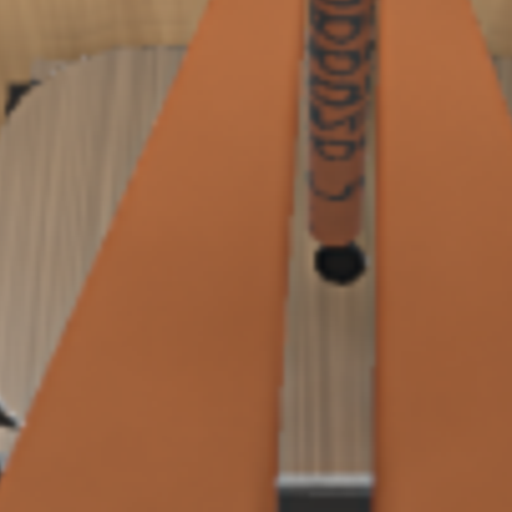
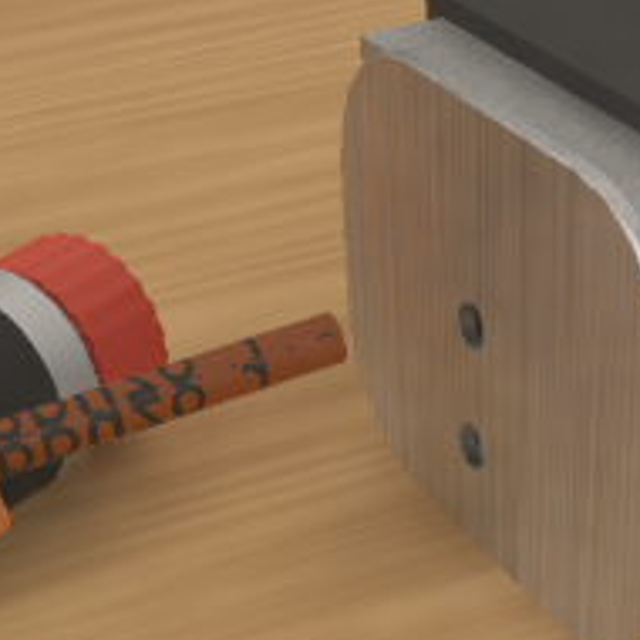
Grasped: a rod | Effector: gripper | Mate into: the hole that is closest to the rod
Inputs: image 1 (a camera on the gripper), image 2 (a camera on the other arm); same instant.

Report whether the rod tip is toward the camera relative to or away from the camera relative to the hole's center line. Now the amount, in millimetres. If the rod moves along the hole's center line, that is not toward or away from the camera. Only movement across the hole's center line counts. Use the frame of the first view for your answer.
Toward, 3.7 mm

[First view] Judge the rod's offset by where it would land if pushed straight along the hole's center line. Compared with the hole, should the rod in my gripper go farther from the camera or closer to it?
It should go farther from the camera.

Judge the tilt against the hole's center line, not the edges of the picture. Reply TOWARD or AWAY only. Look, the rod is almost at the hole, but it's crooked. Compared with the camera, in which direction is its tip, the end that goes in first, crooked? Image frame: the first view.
TOWARD

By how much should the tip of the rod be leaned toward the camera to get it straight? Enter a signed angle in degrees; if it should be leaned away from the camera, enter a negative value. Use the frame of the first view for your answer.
-4°

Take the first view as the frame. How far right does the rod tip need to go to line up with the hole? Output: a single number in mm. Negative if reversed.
1.0

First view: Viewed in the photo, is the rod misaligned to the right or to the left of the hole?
Left
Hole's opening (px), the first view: (340, 261)
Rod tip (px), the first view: (333, 222)
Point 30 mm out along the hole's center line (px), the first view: (350, 134)
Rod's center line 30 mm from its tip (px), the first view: (340, 55)
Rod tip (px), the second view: (334, 337)
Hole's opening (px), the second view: (471, 325)
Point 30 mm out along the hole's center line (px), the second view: (226, 389)
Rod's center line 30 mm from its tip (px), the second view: (76, 423)
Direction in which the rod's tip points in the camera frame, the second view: [0.89, -0.34, 0.30]
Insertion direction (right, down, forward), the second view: [0.90, -0.28, 0.33]
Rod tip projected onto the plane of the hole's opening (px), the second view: (476, 300)
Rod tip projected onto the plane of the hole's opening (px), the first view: (328, 290)

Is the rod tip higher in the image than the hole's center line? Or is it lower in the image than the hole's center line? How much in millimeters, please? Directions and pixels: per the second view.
Higher, 2.5 mm
